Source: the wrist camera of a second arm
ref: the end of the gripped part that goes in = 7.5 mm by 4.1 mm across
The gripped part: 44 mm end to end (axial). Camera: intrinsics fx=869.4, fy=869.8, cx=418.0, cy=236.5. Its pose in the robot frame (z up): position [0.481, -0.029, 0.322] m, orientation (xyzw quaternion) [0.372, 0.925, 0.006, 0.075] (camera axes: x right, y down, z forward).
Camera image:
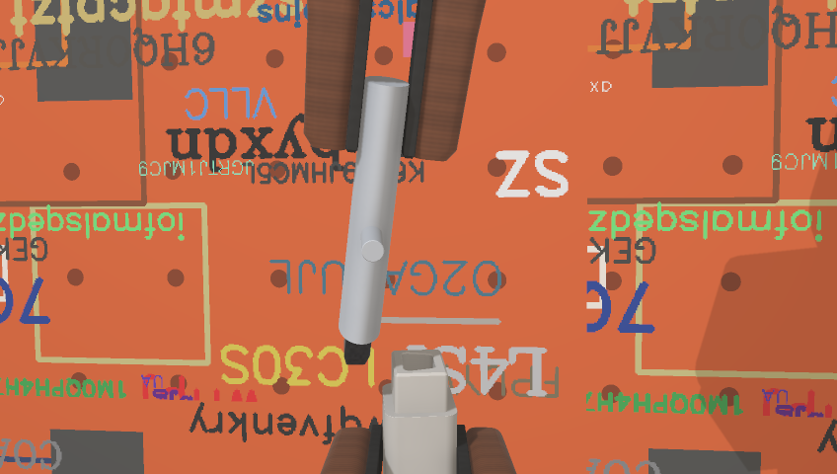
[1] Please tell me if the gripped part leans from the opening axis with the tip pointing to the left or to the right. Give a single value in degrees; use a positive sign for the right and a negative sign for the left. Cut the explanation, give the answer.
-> -7
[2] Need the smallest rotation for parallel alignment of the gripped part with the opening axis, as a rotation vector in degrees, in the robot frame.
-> [3, -1, 7]
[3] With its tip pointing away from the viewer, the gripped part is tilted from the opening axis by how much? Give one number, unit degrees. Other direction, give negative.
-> 4
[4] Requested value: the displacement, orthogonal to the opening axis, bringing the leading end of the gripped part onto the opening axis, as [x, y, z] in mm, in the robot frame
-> [-7.1, 6.9, -1.4]
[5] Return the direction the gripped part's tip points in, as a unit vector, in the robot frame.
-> [0.78, 0.60, -0.18]
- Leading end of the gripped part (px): (355, 358)
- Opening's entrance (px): (418, 360)
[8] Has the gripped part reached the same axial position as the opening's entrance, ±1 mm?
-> Yes
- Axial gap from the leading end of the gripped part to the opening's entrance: 0 mm
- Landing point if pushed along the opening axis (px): (355, 360)
